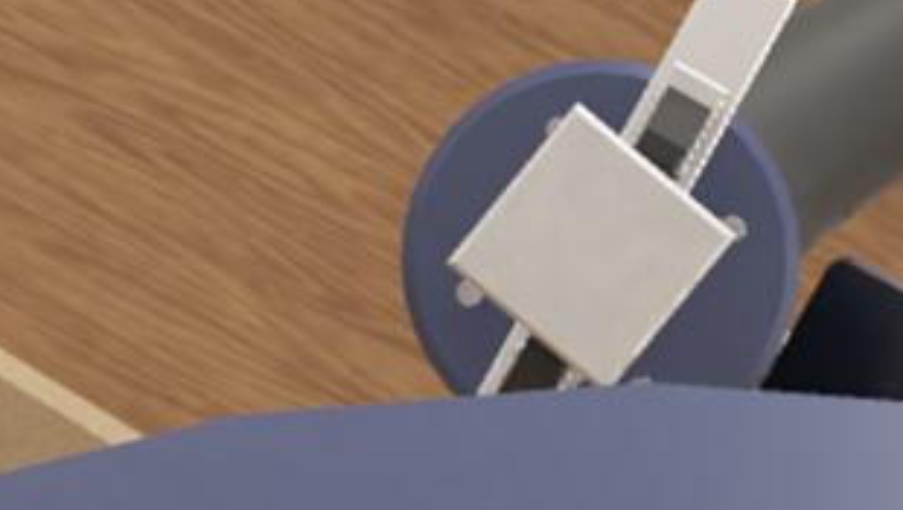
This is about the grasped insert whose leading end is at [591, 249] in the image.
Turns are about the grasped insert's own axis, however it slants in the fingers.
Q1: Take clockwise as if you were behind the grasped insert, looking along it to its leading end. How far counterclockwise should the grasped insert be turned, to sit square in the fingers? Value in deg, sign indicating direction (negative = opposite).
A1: -10
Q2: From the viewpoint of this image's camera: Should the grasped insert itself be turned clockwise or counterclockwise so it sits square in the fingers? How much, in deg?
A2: counterclockwise, 10°
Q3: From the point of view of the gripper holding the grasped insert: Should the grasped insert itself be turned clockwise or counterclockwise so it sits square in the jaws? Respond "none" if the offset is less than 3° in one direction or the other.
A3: clockwise
